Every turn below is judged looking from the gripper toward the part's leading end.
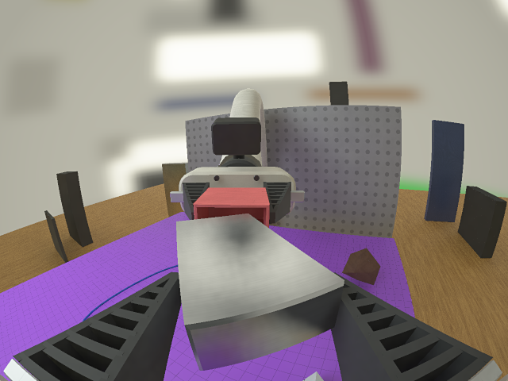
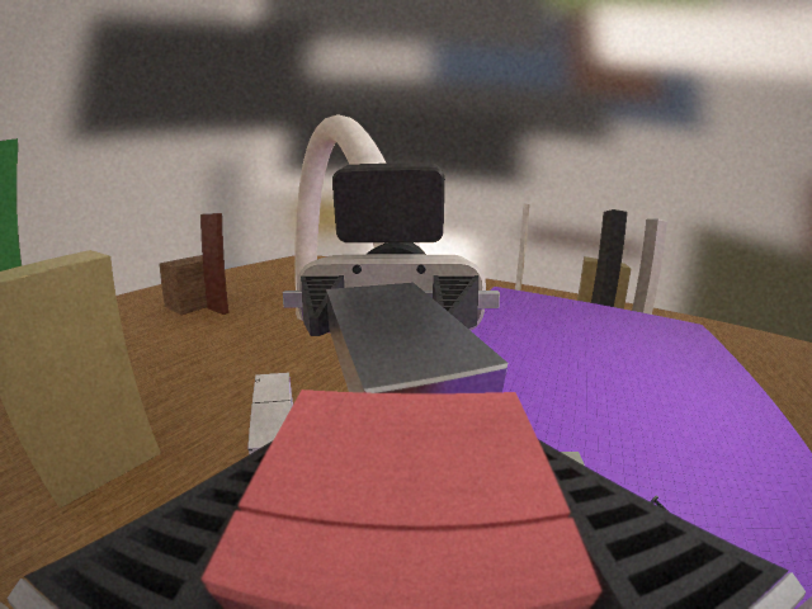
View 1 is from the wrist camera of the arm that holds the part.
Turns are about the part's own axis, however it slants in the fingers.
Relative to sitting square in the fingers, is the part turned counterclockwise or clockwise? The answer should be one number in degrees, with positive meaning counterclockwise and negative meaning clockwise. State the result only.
+2
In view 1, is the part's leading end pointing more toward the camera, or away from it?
Away
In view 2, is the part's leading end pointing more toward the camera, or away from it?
Toward
